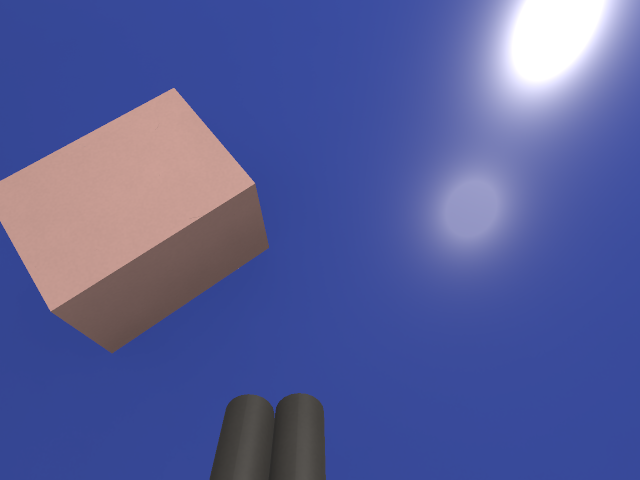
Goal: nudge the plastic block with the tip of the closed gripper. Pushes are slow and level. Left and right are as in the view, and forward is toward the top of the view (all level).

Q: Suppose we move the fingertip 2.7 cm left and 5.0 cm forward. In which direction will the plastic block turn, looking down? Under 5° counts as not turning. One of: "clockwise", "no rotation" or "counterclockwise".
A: counterclockwise

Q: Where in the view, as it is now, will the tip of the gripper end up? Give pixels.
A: (179, 214)

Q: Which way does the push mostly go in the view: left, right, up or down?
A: up

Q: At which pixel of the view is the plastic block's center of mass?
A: (142, 222)
